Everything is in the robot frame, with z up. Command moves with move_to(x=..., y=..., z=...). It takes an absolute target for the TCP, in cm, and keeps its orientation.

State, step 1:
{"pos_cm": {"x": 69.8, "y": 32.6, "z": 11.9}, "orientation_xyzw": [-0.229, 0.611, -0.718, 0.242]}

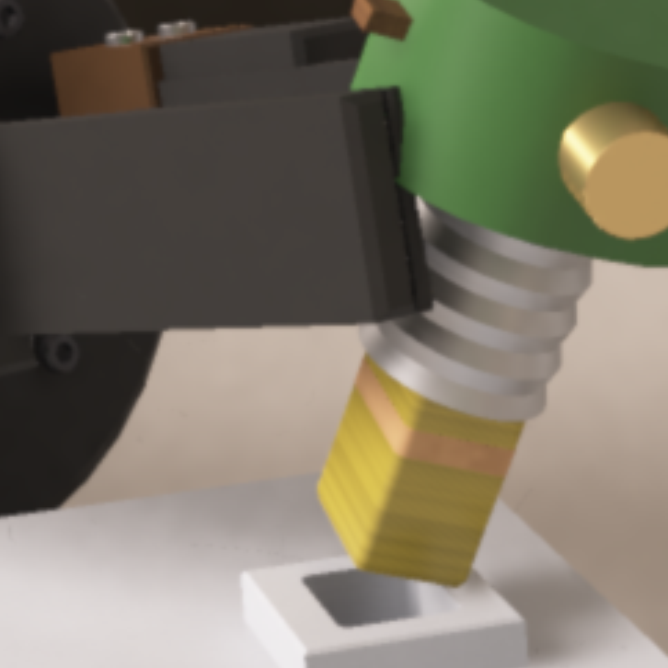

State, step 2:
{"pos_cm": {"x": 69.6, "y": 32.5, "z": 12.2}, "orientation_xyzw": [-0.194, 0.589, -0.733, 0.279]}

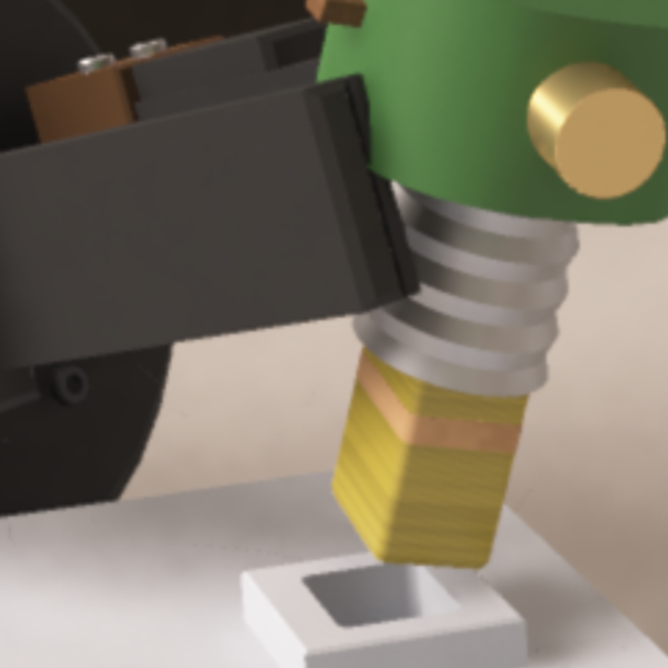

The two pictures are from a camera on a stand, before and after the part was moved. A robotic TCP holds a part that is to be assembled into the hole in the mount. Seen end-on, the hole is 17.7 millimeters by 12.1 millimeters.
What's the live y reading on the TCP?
32.5
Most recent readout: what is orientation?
[-0.194, 0.589, -0.733, 0.279]
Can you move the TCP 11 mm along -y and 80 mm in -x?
move_to(x=61.6, y=31.4, z=12.2)
